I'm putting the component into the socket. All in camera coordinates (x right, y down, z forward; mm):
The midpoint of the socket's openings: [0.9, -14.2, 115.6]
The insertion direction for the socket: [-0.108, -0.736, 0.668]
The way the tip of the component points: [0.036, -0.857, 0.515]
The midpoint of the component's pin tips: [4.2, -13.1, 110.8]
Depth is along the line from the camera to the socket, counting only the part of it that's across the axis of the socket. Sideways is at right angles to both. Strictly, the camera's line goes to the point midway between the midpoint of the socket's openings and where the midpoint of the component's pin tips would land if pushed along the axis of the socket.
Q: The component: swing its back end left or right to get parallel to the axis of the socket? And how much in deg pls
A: 10° right
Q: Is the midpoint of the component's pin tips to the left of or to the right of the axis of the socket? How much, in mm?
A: 3.2 mm right
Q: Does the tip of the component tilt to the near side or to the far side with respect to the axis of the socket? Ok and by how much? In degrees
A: 10° to the near side
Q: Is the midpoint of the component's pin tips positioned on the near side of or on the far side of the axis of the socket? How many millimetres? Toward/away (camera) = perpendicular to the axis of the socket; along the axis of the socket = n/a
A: 2.3 mm to the near side
